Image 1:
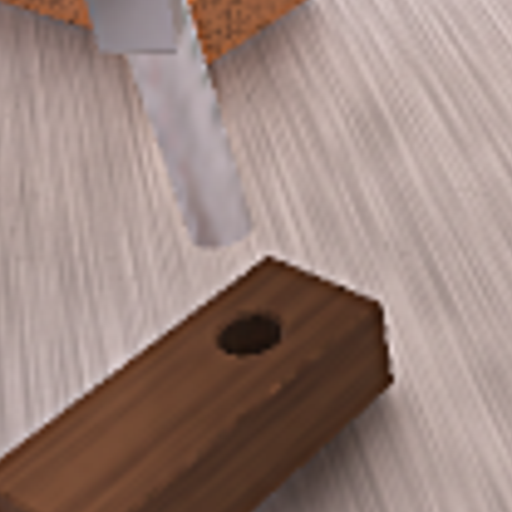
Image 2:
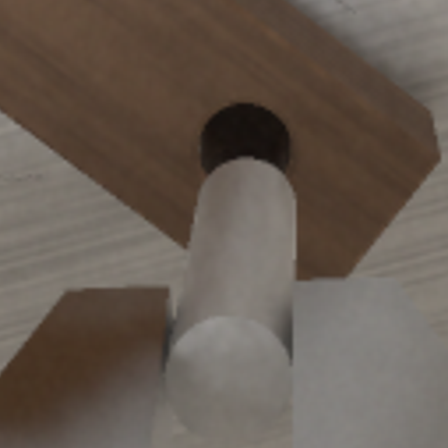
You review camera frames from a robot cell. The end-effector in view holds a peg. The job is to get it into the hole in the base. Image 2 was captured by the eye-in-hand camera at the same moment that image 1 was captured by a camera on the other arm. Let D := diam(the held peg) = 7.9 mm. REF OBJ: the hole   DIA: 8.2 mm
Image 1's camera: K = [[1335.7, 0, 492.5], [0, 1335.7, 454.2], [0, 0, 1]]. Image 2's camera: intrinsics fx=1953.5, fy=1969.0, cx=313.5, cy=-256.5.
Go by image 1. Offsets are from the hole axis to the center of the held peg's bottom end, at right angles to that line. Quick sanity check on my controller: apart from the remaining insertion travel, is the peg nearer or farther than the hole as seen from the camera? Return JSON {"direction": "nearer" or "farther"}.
{"direction": "farther"}
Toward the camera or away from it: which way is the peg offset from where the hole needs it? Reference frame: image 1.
Away
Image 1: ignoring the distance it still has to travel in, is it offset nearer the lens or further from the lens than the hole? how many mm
further from the lens, 1 mm
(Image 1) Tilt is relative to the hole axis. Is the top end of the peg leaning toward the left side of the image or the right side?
Left side
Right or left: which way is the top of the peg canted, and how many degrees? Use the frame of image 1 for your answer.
Left, 4 degrees
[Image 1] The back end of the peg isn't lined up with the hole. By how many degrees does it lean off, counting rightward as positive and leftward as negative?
-4°
